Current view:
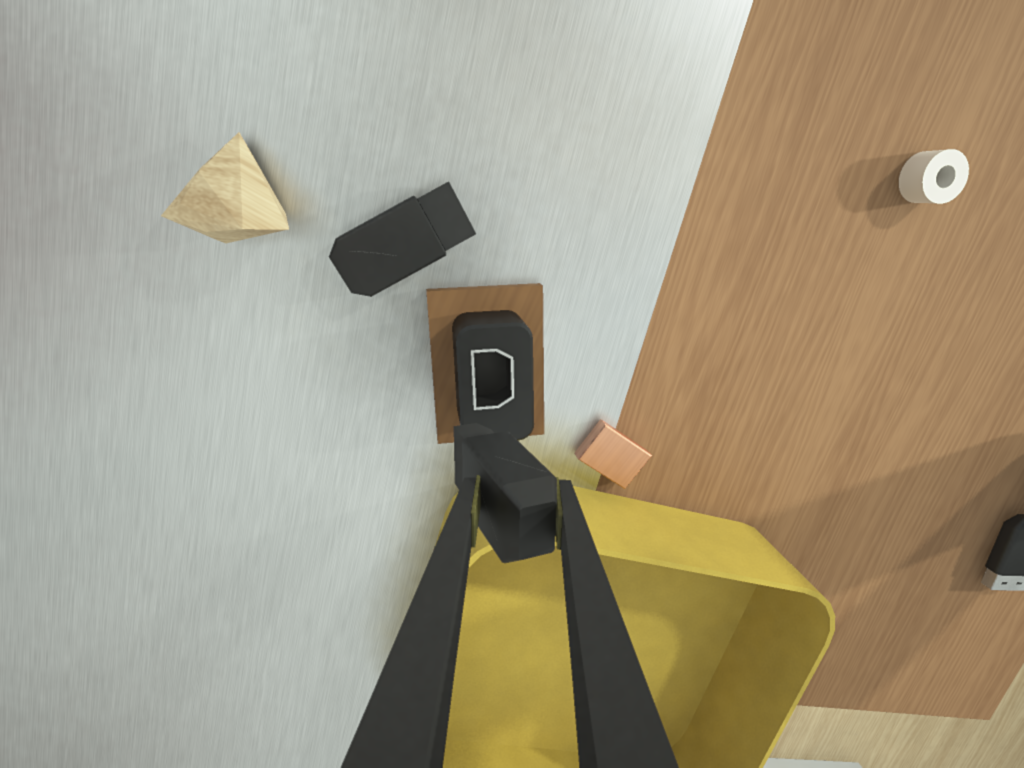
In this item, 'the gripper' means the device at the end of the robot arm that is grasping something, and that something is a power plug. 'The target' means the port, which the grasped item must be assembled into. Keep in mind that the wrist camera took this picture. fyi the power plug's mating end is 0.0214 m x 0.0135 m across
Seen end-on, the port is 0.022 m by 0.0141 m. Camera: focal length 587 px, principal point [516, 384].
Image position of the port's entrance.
[493, 379]
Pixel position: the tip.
[472, 452]
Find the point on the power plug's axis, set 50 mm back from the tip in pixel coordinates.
[533, 525]
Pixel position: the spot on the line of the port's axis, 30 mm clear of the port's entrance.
[504, 406]
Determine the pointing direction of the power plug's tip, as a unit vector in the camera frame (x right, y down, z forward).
[-0.39, -0.30, 0.87]
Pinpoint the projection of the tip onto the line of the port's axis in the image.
[503, 404]
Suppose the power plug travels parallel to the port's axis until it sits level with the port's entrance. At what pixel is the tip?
[465, 421]
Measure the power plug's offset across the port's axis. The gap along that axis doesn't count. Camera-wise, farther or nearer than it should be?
Farther
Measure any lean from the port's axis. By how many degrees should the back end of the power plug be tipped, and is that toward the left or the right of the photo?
13°, toward the left.
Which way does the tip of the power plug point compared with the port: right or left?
Left
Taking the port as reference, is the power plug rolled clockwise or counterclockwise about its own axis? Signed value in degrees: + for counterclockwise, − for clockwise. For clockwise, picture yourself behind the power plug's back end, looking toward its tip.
-2
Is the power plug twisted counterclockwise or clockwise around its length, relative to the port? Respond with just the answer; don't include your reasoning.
Clockwise
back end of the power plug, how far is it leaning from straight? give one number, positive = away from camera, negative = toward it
+4°
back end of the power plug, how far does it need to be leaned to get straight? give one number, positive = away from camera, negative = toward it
-4°
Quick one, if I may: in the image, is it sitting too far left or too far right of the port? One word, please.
left
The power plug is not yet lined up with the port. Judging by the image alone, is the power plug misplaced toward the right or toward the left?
Toward the left
